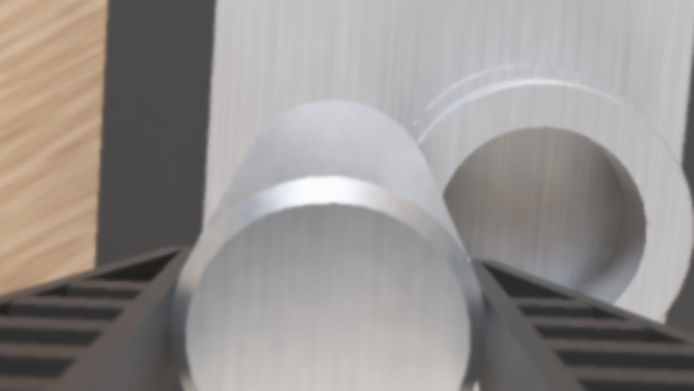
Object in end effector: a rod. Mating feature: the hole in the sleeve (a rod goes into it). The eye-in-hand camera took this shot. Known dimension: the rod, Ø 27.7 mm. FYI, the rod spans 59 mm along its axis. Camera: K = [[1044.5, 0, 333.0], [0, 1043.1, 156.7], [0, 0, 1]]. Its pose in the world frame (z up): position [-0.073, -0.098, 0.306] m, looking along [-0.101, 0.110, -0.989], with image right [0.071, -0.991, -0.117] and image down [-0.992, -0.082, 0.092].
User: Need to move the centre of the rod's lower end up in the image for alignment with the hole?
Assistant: no
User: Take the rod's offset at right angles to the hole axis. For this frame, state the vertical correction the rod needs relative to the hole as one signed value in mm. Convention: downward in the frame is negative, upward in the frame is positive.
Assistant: -4.9 mm
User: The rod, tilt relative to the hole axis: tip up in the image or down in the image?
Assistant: up
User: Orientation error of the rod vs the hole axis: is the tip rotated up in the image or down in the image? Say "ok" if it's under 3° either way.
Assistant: up
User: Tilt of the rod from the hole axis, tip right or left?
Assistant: left
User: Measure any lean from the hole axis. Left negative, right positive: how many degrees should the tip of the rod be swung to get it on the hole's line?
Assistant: 6.2°
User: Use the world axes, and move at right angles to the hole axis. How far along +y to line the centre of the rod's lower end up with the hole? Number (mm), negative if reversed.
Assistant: -29.4
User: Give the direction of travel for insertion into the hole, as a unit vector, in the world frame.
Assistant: [0.00, 0.00, -1.00]
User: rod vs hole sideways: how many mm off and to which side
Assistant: 29.2 mm, left
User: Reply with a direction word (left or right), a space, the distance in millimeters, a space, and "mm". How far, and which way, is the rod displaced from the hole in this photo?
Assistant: left 29.2 mm
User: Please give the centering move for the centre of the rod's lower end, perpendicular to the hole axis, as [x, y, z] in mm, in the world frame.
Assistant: [-2.8, -29.4, 0.0]
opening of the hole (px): (540, 229)
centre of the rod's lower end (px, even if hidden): (333, 196)
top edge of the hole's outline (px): (542, 126)
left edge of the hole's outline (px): (436, 227)
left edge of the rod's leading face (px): (247, 196)
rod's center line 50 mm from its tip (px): (329, 307)
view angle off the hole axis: 10.2°
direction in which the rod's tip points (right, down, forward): [0.01, -0.17, 0.98]
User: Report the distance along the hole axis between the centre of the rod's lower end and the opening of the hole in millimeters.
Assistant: Can't tell exactly from nearly end-on: roughly 0 to 13 mm. A look from the side would settle it.
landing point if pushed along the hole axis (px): (336, 192)
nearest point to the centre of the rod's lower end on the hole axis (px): (542, 234)
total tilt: 7.8°
